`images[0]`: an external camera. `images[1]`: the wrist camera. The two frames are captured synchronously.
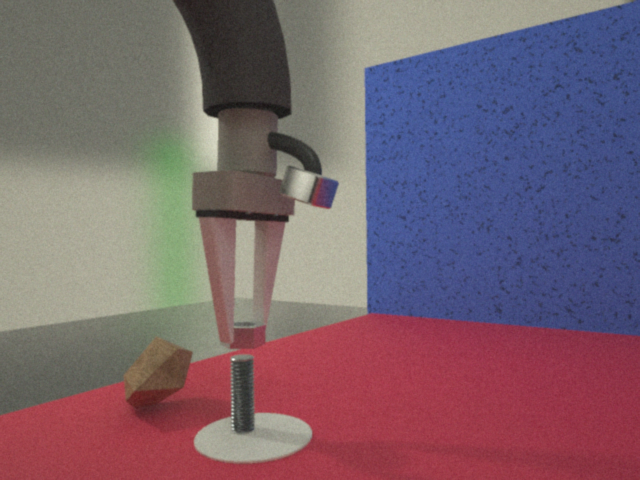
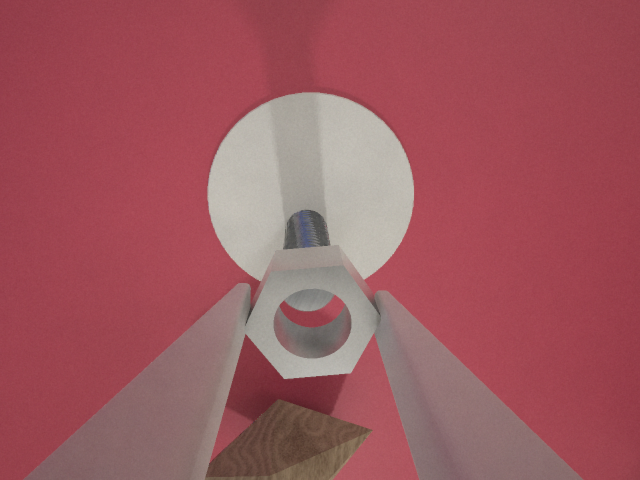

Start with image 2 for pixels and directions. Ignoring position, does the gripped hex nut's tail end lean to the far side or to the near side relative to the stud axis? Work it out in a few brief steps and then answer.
Leading end at (311, 297)
10 mm back along its center line: (312, 312)
If it were straight, that would be at (312, 313)
The difference has a component of 1.3 px to the near side
At about 3.13 px/mm, that's 1.3 / 3.13 = 0.4 mm
Its tail end leans asin(0.4 / 10) = 2° that way, so its leading end points to the far side
Answer: near side

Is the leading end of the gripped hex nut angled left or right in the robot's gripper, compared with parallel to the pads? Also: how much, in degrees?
0 degrees

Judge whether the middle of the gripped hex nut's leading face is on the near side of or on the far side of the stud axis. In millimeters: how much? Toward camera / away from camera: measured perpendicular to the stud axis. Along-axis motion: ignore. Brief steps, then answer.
Image 2: leading end at (311, 297), stud at (307, 286)
Image 1: leading end at (242, 344), stud at (242, 356)
Let g be the gap along the axis, d the offset away from image 2's camera, and s the offset to the right in image 2
s ≈ 1.2 mm
In image 2 it looks 3.1 mm out along the axis: 0.44 g + 0.9 d - 0.01 s = 3.1
In image 1 it looks 9.9 mm out along the axis: 0.97 g + 0.14 d - 0.19 s = 9.9
Solving: g = 10.7 mm, d = -1.8 mm
Answer: 1.8 mm to the near side
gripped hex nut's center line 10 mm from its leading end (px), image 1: (243, 332)
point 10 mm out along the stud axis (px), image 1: (242, 344)
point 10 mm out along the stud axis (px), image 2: (308, 301)
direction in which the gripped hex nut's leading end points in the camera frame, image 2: [-0.03, -0.30, 0.95]
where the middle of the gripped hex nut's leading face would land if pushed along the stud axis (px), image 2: (311, 281)
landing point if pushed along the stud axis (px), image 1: (243, 357)

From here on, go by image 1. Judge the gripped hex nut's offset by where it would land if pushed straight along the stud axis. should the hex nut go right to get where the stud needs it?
no

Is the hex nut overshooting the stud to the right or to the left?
right
